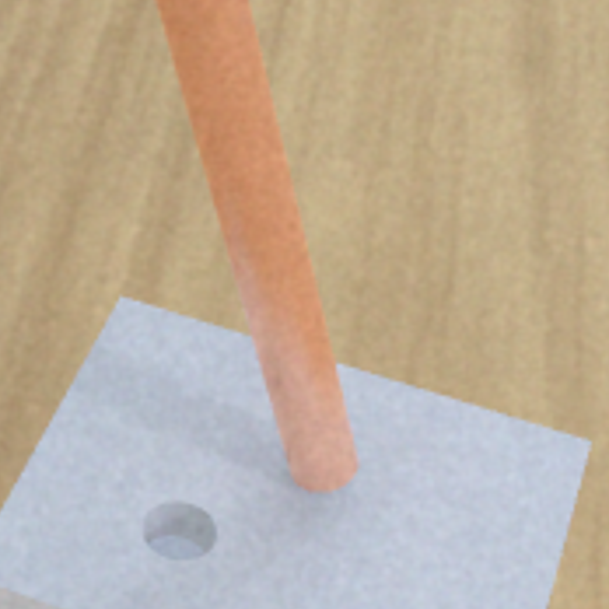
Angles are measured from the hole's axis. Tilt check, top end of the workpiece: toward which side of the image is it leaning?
Left
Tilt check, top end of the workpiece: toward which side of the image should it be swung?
Right
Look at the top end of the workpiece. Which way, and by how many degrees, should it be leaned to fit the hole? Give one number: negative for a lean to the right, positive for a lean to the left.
-18°
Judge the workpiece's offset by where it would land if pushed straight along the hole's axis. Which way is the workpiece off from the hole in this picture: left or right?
right
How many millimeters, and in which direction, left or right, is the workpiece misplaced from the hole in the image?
14.9 mm, right
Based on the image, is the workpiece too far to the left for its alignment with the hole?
No
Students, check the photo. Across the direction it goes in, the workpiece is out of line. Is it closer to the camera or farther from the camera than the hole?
Farther
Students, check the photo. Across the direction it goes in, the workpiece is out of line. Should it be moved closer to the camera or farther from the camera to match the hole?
Closer
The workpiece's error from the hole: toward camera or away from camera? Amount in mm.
Away from camera, 12.9 mm.
